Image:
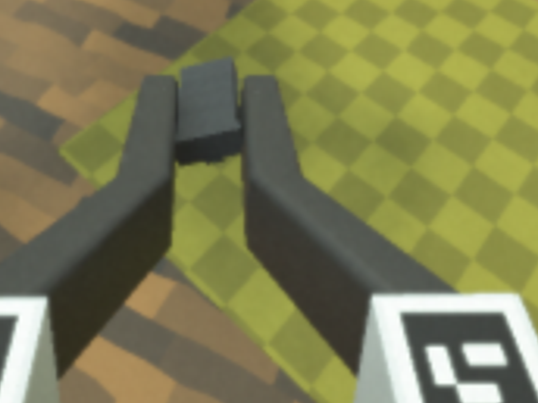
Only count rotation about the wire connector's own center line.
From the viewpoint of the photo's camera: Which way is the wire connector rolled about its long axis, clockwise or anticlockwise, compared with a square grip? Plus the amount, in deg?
Anticlockwise, 16 degrees
